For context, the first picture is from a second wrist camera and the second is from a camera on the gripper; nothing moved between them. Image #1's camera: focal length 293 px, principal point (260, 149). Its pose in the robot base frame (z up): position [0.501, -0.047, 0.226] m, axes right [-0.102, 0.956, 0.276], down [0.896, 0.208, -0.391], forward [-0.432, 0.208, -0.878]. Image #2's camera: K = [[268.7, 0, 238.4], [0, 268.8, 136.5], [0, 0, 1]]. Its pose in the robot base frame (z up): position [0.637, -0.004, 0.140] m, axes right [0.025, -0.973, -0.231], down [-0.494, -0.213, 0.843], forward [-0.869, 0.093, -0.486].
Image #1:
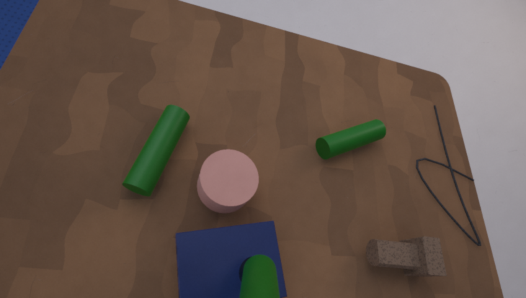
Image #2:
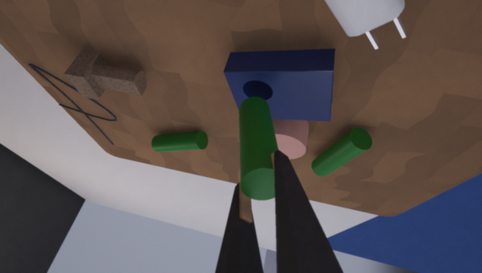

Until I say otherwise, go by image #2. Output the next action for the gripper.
Tilt the grasped peg's tail end 10° to the left and 27° further from the camera, pivoting on its tip. Move the grasped peg 1 mm to the left and 1 mm nearer to the camera. Then guide it straight in.
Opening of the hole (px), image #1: (254, 273)
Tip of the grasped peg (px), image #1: (259, 271)
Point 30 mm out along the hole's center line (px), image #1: (267, 271)
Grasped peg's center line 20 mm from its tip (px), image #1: (259, 285)
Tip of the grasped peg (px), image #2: (254, 110)
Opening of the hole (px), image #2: (257, 91)
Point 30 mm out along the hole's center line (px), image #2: (248, 126)
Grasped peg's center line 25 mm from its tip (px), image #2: (256, 131)
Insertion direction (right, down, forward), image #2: [0.23, -0.84, 0.49]
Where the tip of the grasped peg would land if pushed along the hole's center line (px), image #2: (258, 92)
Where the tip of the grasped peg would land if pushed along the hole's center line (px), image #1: (253, 271)
